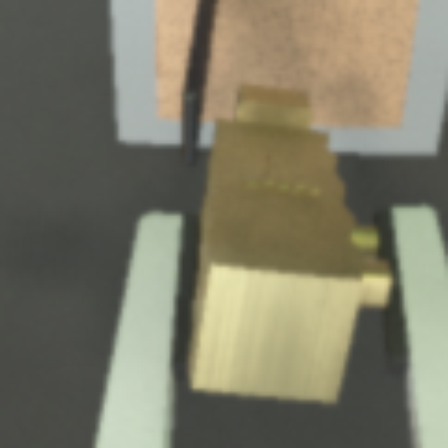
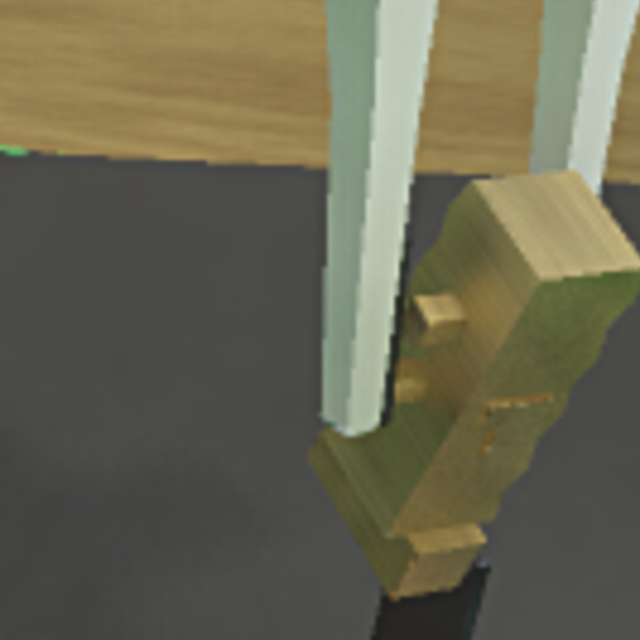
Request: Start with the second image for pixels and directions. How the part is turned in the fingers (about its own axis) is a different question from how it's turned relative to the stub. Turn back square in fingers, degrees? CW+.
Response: -10°
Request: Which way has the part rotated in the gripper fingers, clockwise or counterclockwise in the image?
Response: Clockwise
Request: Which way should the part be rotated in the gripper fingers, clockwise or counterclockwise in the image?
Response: Counterclockwise
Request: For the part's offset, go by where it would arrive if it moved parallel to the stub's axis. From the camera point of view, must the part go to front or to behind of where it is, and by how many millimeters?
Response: To behind, 8 mm
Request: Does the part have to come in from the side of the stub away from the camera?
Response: No
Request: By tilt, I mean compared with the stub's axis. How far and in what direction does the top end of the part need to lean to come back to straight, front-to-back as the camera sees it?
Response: 14° away from the camera
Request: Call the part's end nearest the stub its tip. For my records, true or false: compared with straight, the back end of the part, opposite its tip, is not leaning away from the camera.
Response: True
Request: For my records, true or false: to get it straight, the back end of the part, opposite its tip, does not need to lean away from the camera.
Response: False
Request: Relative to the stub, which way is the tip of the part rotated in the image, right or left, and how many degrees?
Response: Left, 13 degrees
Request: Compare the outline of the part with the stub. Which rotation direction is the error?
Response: Clockwise
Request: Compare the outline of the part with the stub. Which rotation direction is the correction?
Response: Counterclockwise
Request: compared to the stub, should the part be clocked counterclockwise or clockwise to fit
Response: counterclockwise
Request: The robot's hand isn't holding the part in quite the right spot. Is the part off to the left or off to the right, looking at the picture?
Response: It's off to the left.
